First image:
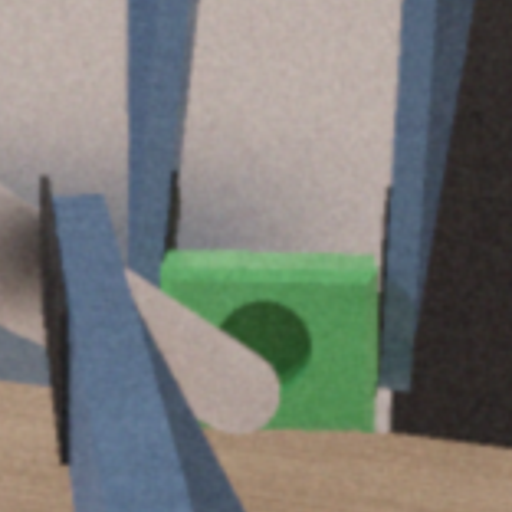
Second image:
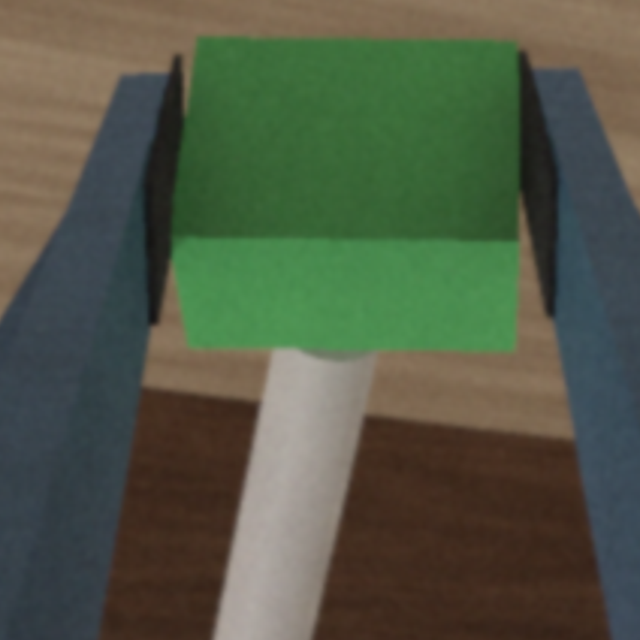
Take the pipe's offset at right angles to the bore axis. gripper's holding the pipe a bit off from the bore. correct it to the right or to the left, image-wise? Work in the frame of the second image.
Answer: to the right

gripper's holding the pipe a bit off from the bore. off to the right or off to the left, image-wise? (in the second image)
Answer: to the left

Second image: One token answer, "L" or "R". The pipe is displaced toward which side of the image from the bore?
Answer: L

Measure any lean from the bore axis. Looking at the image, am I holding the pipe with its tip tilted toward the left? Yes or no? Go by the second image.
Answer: No

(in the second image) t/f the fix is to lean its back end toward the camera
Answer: false

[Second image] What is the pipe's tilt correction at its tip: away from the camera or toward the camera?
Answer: The tip needs 17° toward the camera.

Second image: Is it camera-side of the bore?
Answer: No.

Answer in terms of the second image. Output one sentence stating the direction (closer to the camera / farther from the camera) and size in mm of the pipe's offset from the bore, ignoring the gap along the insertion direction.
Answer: The pipe is 2.9 mm farther from the camera.

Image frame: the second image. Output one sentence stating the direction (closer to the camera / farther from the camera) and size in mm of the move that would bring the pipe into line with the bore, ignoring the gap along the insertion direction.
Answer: Move it 2.9 mm closer to the camera.
